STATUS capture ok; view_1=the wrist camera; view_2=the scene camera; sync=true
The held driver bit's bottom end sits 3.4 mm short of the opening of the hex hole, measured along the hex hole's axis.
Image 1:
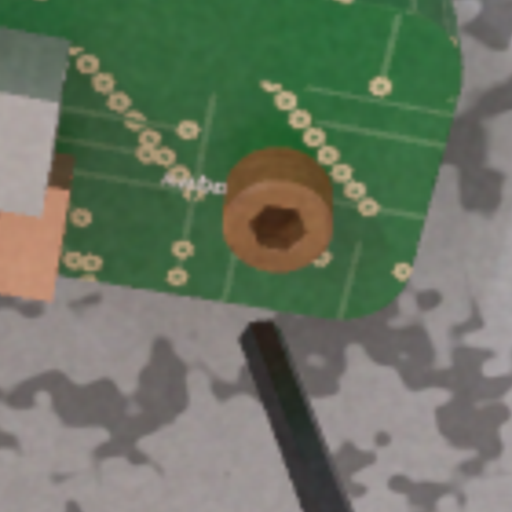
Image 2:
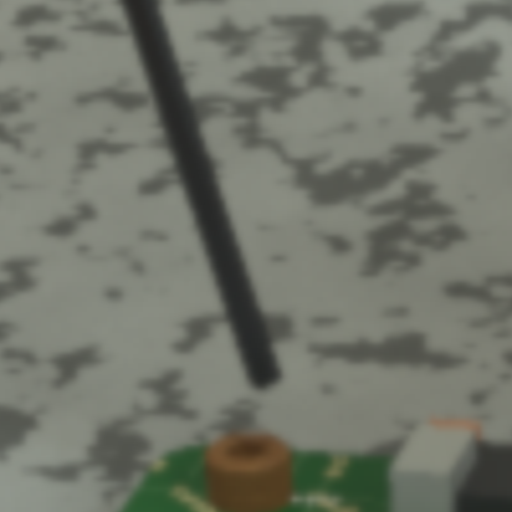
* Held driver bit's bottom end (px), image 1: [259, 334]
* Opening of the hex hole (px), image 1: [278, 230]
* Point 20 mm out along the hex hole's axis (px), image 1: [275, 396]
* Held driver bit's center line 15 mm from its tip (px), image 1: [311, 468]
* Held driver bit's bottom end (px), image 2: [266, 383]
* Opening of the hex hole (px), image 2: [247, 448]
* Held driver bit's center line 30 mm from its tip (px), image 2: [168, 90]
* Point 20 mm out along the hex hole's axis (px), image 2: [233, 250]
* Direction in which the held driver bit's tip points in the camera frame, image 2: [0.32, 0.92, 0.25]
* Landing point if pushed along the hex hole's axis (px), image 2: [269, 415]
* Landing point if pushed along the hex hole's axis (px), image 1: [260, 307]
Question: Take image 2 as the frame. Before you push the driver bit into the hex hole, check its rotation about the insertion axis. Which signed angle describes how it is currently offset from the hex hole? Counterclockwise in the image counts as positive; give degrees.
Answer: +11°
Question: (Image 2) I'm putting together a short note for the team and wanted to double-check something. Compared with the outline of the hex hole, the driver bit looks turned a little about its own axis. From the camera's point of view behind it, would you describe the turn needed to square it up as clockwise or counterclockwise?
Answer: Clockwise
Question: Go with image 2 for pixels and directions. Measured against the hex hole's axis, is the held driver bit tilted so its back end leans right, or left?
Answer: Left
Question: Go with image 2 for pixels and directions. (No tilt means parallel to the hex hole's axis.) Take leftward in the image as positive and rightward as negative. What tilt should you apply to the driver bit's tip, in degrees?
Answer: 14°
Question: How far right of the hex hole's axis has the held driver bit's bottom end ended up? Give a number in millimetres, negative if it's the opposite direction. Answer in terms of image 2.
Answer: 2.2
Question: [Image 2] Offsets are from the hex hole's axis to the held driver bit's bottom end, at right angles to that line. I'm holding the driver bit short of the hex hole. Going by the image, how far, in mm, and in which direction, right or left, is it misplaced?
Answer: 2.2 mm, right
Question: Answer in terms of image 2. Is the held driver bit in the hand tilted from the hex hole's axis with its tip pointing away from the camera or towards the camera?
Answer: Towards
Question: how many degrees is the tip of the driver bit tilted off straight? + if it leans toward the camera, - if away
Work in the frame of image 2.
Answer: +5°
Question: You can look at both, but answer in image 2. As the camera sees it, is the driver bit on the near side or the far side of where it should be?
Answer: the far side
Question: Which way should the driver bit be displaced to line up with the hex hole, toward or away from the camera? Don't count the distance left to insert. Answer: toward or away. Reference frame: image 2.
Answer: toward
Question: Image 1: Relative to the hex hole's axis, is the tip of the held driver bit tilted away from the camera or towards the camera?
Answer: Towards
